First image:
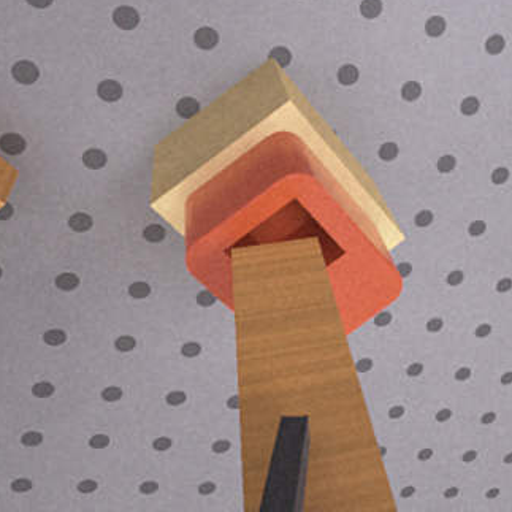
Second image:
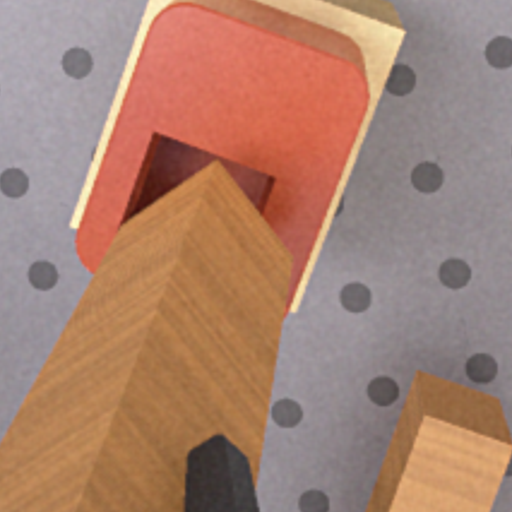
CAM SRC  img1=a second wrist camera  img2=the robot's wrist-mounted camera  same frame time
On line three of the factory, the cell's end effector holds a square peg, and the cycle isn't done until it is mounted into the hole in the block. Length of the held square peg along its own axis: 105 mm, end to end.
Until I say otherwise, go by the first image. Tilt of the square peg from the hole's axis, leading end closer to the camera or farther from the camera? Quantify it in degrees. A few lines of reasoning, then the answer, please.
Leading end at [278, 279]
50 mm back along its center line: [296, 391]
If it were straight, that would be at [305, 402]
The difference has a component of 12.4 px closer to the camera
At about 3.05 px/mm, that's 12.4 / 3.05 = 4.1 mm
Its back end leans asin(4.1 / 50) = 5° that way, so its leading end points farther from the camera
=> farther, 5 deg
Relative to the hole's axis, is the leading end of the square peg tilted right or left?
right
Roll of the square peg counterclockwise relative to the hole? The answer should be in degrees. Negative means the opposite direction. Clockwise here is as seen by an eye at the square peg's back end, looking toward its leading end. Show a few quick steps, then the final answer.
Across its leading end, its midline runs from [236, 286] to [319, 273]
Matched to the hole, that would run from [245, 304] to [311, 254]
So it's rolled about 33° clockwise
=> -33
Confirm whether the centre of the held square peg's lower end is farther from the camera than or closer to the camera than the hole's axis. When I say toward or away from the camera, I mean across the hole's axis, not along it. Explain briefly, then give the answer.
The first image: leading end at [278, 279], hole at [286, 251]
The second image: leading end at [206, 241], hole at [192, 213]
Let g be the gap along the axis, d the offset away from the first image's camera, and s the offset to the right in the first image
s ≈ -4.4 mm
In the first image it looks 7.5 mm out along the axis: 0.57 g + 0.82 d + 0.01 s = 7.5
In the second image it looks 4.3 mm out along the axis: 0.36 g - 0.84 d - 0.4 s = 4.3
Solving: g = 10.9 mm, d = 1.6 mm
=> farther
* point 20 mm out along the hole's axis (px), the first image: [296, 289]
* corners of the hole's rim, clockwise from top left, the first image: [223, 251], [295, 197], [346, 252], [278, 303]
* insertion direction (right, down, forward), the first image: [-0.26, -0.40, 0.88]
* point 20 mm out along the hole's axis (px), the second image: [179, 247]
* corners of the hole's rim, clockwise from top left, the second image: [153, 130], [276, 177], [231, 295], [111, 248]
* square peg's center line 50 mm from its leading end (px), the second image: [157, 380]
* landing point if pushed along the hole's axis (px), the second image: [212, 223]
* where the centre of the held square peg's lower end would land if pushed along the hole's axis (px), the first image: [274, 259]
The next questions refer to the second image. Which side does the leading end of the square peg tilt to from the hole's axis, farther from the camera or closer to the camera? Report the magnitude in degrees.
closer, 5 deg
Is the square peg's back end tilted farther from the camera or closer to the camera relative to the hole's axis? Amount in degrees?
farther, 5 deg
